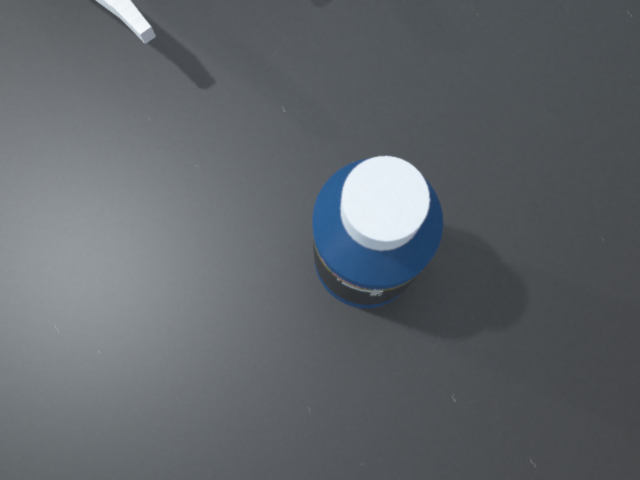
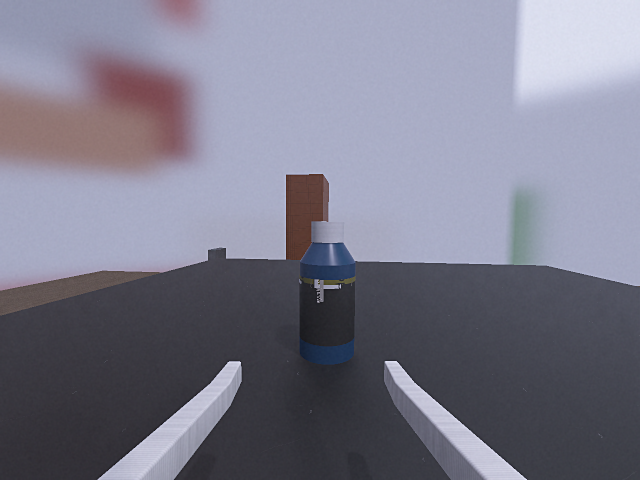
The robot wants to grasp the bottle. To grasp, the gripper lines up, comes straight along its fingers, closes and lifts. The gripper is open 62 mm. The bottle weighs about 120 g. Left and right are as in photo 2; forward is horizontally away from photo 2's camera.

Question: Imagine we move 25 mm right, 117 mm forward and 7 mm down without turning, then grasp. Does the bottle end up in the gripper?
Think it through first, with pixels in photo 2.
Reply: Open fingertips: (309, 308) and (383, 308)
Their height above the table: 42 mm
Way in: a finger hits the bottle at (309, 306).
Answer: No

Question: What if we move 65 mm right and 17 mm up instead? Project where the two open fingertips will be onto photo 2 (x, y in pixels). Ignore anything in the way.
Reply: (391, 335) and (534, 335)

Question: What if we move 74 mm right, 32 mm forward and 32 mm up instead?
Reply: (395, 284) and (509, 284)

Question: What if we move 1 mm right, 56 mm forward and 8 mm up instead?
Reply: (267, 312) and (366, 312)

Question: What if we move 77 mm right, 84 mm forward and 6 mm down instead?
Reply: (378, 320) and (463, 320)
